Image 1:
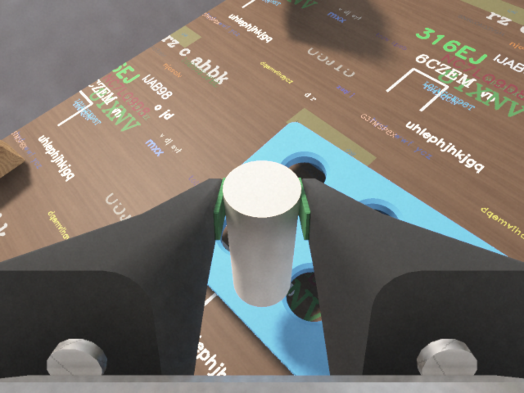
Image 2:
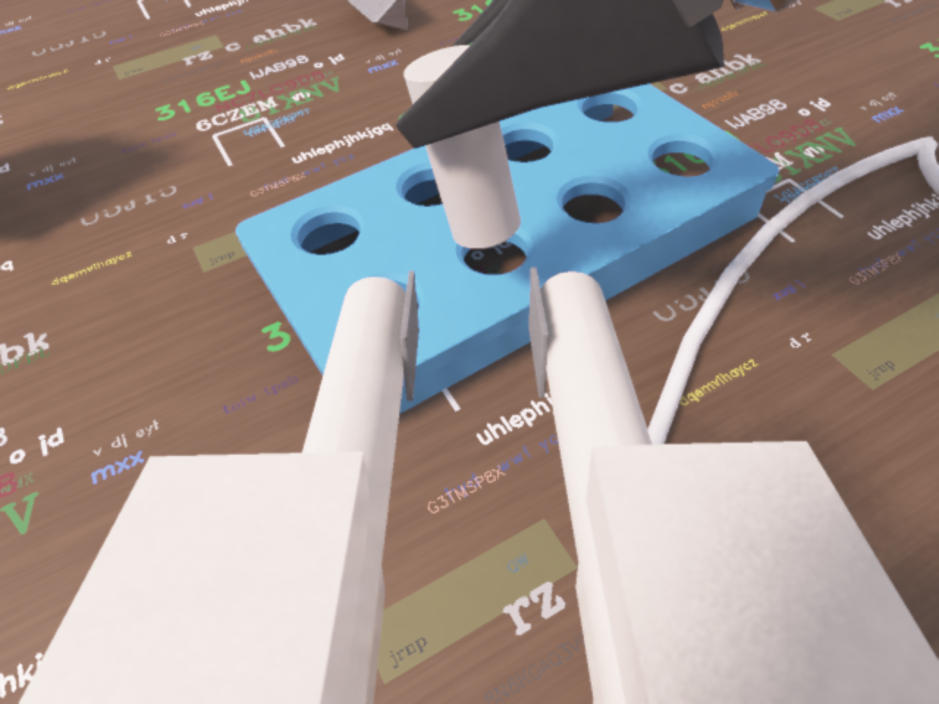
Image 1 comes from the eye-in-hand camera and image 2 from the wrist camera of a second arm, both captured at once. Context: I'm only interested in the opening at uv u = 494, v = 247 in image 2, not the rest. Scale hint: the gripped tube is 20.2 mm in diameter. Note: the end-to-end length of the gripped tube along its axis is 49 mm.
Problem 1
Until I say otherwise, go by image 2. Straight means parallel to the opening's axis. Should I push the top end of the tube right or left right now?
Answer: Right

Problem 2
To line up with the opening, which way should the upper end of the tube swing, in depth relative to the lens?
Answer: Toward the lens

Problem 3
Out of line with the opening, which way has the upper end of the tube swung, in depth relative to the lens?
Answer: Away from the lens

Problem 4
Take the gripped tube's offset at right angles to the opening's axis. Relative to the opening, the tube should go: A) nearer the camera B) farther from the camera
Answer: B

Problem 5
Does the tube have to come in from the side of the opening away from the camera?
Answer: No

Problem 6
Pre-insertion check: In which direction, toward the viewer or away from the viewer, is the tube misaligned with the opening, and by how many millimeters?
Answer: Toward the viewer, 18.2 mm

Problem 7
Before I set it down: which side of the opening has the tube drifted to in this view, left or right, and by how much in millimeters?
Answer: Left, 2.0 millimeters
